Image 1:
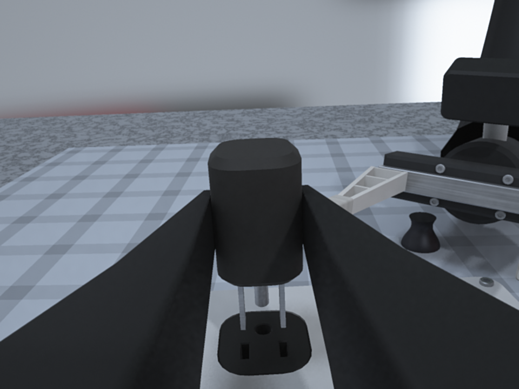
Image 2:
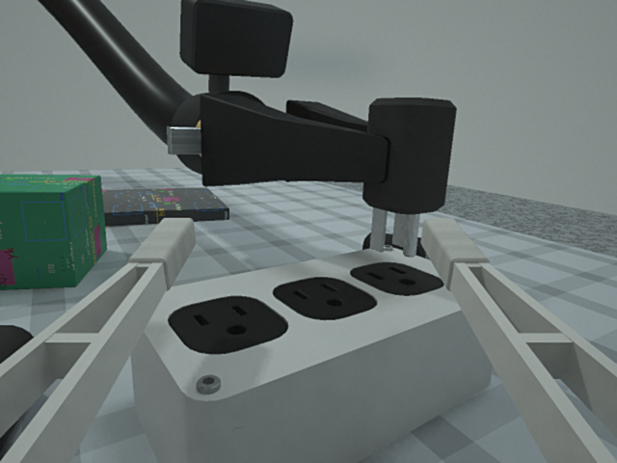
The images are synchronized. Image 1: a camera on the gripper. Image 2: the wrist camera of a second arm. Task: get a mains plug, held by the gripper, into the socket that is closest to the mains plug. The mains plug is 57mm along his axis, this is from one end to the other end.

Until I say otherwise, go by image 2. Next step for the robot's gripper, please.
It's lined up and straight, so push it straight in.
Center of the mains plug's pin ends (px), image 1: (262, 314)
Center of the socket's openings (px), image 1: (263, 339)
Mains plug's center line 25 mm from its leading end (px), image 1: (259, 246)
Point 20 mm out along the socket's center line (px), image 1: (261, 289)
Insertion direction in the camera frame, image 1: [0.05, 0.94, 0.35]
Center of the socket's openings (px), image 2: (395, 277)
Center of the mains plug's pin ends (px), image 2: (397, 251)
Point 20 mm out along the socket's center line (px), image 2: (400, 228)
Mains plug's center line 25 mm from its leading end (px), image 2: (403, 188)
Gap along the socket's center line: 11 mm
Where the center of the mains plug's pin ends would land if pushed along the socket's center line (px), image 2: (395, 276)
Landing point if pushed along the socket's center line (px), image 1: (263, 340)
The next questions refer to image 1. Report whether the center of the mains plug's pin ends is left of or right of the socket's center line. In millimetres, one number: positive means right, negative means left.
0
